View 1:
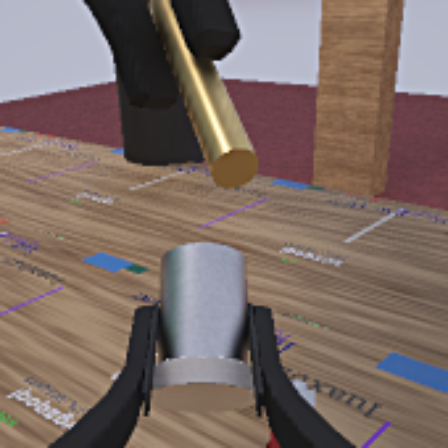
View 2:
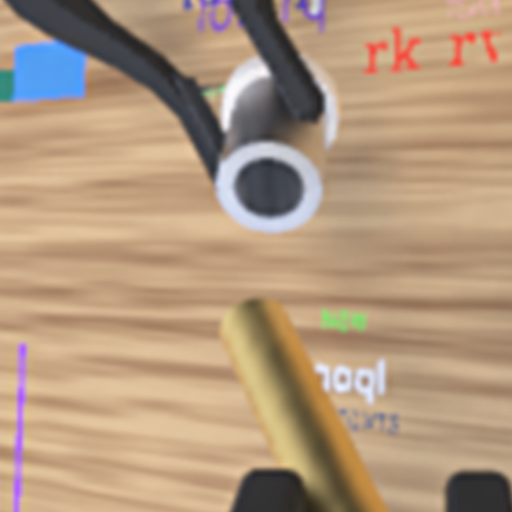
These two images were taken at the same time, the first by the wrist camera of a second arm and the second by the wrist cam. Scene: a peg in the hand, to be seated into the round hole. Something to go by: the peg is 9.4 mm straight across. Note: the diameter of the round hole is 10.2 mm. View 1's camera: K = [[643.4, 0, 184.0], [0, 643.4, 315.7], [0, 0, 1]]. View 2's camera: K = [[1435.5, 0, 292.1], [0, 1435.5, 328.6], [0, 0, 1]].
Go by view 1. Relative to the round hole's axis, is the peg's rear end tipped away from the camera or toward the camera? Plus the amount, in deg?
17° away

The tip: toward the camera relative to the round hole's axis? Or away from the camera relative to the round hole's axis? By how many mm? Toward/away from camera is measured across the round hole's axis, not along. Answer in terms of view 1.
4.3 mm away

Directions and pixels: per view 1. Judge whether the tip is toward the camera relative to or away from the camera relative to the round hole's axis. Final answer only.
away

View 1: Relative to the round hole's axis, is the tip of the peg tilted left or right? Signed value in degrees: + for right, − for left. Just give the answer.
13
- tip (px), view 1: [235, 169]
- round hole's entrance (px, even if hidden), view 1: [203, 263]
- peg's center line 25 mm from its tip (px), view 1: [206, 98]
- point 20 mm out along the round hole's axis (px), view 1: [203, 166]
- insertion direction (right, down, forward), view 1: [-0.01, 0.92, -0.38]
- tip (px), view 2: [254, 326]
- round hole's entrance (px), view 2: [268, 188]
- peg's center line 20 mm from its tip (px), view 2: [299, 421]
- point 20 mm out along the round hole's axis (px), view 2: [256, 271]
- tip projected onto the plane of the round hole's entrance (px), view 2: [268, 231]
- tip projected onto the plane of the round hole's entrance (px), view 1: [237, 274]
